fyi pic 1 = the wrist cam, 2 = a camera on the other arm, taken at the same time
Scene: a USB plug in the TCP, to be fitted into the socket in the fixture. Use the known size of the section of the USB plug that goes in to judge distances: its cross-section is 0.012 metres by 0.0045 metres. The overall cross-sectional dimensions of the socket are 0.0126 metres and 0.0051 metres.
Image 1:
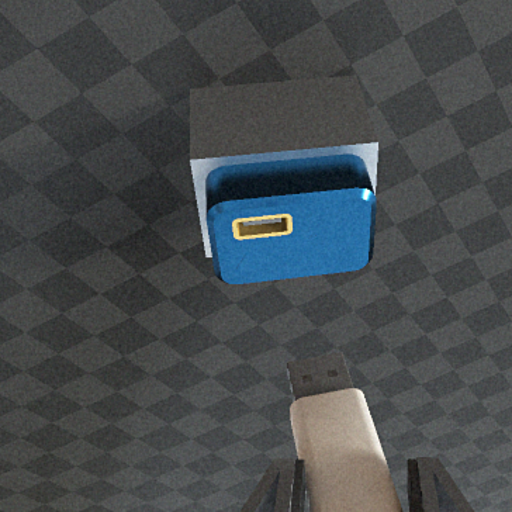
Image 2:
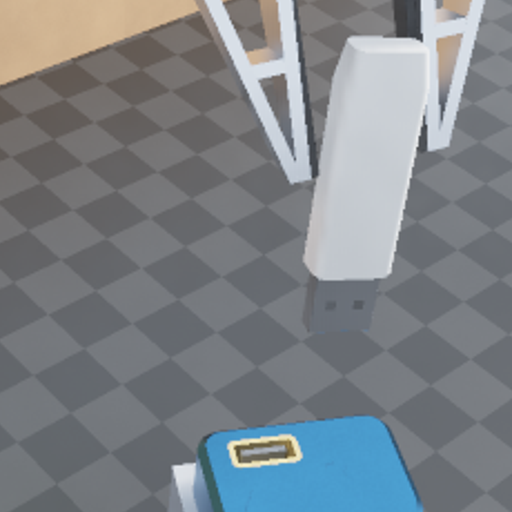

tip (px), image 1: (315, 364)
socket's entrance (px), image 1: (262, 226)
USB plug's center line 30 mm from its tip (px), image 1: (348, 485)
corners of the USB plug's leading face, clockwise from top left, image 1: (286, 361), (342, 351), (342, 366), (287, 377)
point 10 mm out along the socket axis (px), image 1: (265, 256)
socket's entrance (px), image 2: (264, 451)
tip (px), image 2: (335, 325)
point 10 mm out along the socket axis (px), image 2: (270, 419)
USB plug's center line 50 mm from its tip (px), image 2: (385, 60)
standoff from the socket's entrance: 39.0 mm
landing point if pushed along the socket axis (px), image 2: (306, 461)
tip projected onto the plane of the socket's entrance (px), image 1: (294, 234)

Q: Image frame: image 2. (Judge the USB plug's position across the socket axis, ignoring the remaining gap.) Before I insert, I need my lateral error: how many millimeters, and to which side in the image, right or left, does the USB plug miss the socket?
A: 8.8 mm, right

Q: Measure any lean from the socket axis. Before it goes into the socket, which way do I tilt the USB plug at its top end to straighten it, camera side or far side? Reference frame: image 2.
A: Camera side

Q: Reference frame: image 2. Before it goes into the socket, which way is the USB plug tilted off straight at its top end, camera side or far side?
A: Far side

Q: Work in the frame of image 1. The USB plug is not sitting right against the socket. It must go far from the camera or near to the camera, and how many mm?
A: Near to the camera, by 4.2 mm.

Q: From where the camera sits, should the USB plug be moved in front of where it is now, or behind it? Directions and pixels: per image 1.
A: in front
